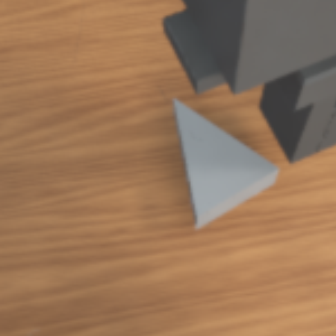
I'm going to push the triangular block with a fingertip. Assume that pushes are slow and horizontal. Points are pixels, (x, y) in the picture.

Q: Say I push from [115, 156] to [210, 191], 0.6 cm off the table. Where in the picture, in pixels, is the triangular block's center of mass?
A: [215, 167]

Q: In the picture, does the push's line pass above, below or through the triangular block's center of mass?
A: Below it

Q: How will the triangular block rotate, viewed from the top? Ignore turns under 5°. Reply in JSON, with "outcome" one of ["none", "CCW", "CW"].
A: {"outcome": "CCW"}
